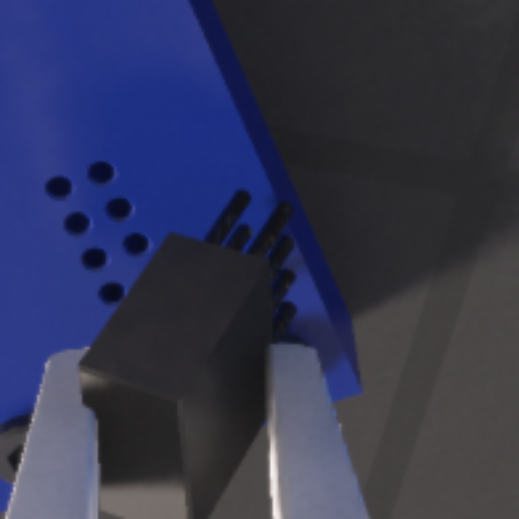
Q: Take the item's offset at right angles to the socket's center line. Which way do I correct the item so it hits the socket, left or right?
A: left

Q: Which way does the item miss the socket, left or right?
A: right

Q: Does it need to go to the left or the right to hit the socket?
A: left

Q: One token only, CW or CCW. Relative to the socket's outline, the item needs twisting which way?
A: CCW

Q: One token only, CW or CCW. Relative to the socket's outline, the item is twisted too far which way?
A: CW

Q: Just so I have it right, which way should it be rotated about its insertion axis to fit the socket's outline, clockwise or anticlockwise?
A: Anticlockwise

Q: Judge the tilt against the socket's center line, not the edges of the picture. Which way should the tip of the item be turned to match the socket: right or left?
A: Left

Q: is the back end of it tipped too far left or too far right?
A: left

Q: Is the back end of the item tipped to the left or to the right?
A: left

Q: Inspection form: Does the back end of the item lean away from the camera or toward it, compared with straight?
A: The back end leans 12° away from the camera.

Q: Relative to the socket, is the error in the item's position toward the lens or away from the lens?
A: Away from the lens

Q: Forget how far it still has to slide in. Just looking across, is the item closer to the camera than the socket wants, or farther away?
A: farther away

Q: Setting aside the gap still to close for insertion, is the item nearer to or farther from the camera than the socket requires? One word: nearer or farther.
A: farther
